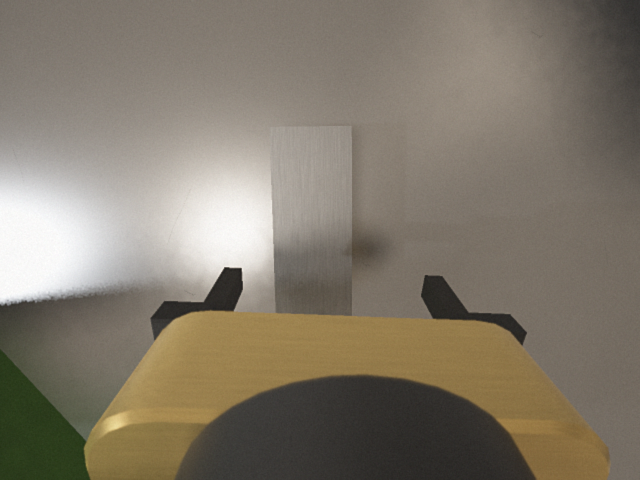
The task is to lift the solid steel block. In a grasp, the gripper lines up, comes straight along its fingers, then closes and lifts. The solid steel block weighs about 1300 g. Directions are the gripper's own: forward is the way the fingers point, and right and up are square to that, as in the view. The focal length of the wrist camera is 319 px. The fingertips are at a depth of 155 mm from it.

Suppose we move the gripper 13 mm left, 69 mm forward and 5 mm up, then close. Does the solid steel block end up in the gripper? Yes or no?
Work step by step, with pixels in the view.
Open fingertips: (245, 221) and (374, 227)
Their height above the table: 6 mm
Way in: clear.
The fingers overlap it by 24 mm from their tips.
Width at the pads: 49 mm
Once gripped, the pads press on it head-on.
Weight: about 1300 g
Center of mass: (312, 225)
The pads can hold that.
Answer: Yes

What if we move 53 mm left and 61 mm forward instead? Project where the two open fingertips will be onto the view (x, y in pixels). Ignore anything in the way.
(182, 229) and (316, 235)

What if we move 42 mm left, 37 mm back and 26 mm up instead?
(93, 259) and (347, 270)

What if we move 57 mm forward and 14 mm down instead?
(262, 255) and (393, 260)

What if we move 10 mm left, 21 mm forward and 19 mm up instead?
(231, 225) and (398, 232)

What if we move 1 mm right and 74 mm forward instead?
(268, 226) and (393, 231)

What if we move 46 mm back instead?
(212, 344) and (461, 353)

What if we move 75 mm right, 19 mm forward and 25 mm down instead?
(383, 304) and (534, 310)
